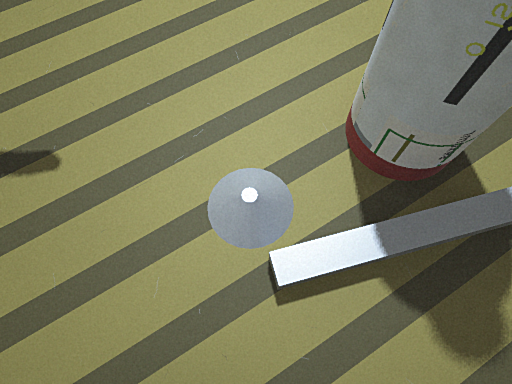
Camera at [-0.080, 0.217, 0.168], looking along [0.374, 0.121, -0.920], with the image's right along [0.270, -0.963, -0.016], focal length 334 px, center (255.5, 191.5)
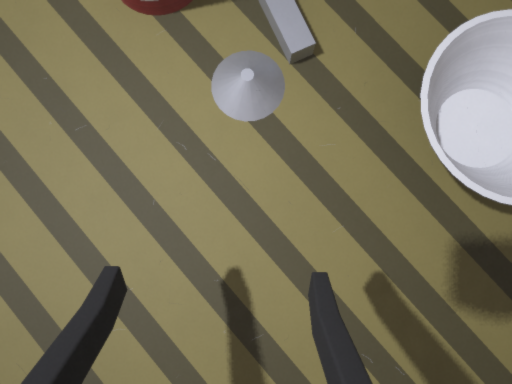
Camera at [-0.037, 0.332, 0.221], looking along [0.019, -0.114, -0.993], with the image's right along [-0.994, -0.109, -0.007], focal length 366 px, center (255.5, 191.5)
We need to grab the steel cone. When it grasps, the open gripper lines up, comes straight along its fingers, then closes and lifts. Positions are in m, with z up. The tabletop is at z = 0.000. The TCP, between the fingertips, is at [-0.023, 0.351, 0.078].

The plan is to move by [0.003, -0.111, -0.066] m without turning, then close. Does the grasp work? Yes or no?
No
